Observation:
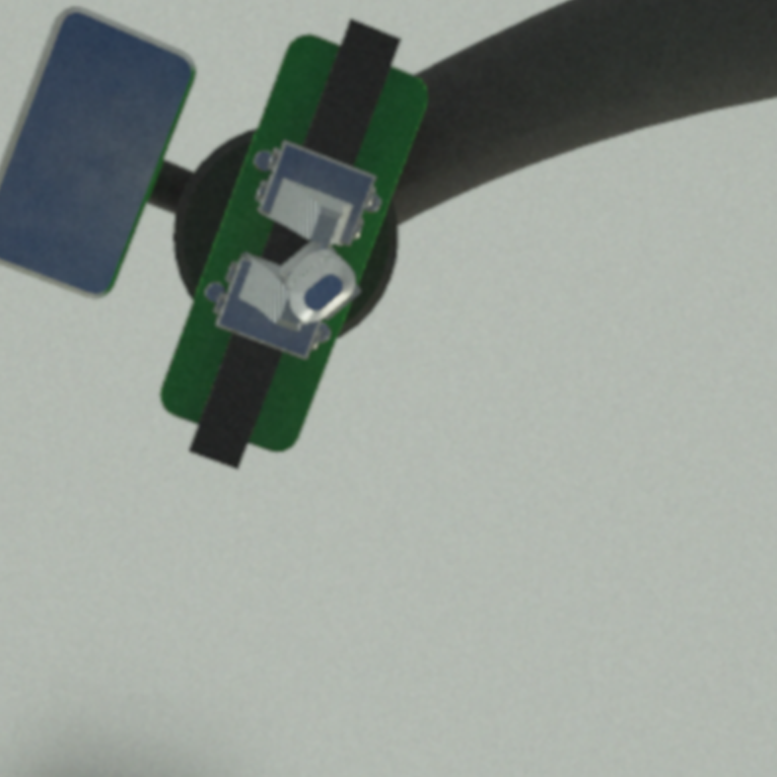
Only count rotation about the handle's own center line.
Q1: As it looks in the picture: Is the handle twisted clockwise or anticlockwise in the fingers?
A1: clockwise

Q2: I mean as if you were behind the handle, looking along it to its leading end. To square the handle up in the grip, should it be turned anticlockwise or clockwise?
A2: clockwise

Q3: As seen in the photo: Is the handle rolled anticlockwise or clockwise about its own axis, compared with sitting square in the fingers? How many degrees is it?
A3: clockwise, 29.1°

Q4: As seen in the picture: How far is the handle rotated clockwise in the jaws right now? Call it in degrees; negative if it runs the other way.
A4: +29.1
